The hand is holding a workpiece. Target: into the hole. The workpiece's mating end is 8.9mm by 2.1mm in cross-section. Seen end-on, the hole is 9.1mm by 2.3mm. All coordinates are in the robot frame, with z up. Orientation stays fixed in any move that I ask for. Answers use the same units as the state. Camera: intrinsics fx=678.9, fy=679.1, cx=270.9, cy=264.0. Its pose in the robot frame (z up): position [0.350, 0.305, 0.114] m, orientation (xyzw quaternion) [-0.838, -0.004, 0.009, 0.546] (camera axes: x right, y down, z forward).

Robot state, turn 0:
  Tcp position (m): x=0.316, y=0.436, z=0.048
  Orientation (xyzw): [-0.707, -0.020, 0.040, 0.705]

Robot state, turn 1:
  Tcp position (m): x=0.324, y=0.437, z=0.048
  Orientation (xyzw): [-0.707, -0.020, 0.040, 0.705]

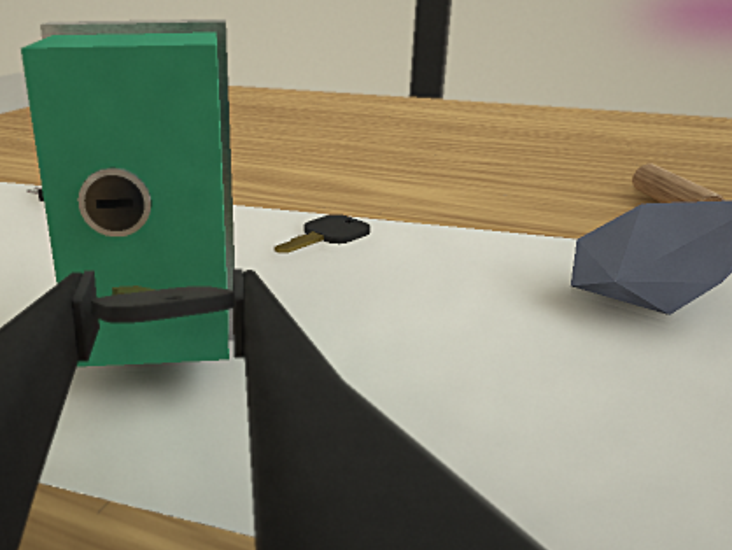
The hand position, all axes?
x=0.324, y=0.437, z=0.048
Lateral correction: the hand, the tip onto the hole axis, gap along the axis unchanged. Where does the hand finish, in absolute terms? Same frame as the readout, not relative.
x=0.325, y=0.437, z=0.069
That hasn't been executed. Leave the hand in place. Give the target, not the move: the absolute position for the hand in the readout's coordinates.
x=0.324, y=0.437, z=0.048
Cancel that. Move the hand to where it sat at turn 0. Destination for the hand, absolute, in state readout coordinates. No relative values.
x=0.316, y=0.436, z=0.048
